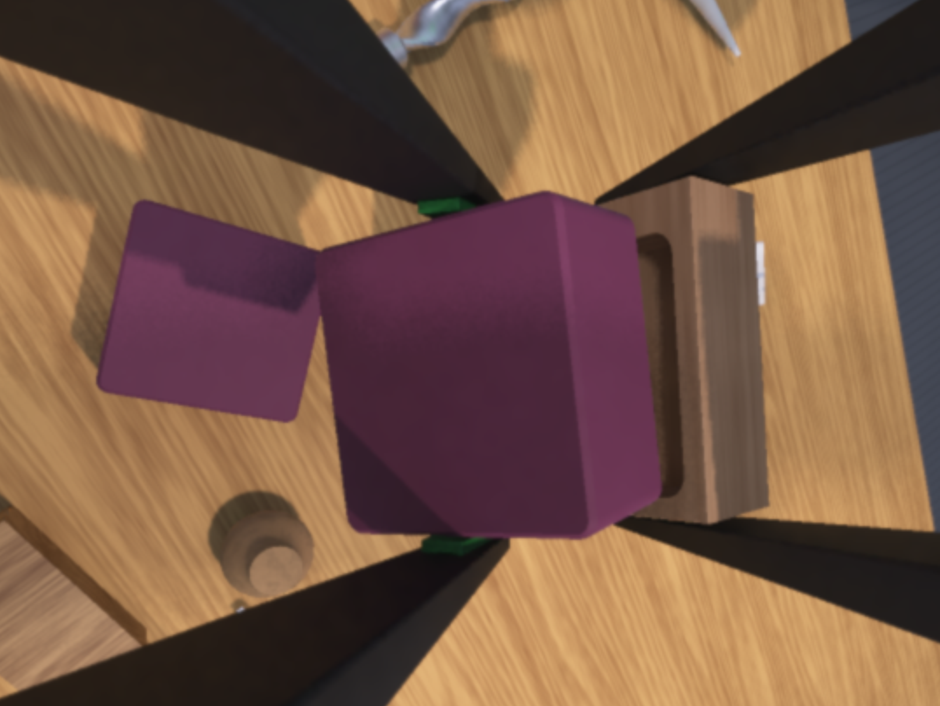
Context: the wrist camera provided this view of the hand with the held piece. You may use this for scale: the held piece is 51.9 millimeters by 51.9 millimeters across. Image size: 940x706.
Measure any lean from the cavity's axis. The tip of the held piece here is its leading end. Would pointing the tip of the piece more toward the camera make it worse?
No

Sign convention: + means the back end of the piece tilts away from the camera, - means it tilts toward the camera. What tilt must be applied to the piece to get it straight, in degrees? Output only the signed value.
+15.9

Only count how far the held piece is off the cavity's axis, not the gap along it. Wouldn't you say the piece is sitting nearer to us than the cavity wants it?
Yes

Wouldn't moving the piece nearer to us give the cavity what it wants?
No

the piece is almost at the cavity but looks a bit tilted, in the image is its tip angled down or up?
its tip is angled up.

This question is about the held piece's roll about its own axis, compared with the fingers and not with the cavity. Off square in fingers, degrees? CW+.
-5.1°

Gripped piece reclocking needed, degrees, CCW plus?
-5.1°
